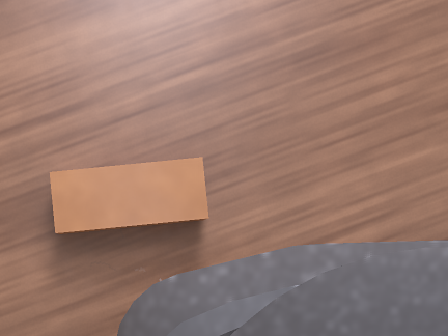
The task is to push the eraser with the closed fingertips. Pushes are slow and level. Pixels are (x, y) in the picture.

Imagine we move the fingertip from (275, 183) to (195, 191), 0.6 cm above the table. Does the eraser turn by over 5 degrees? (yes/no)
no
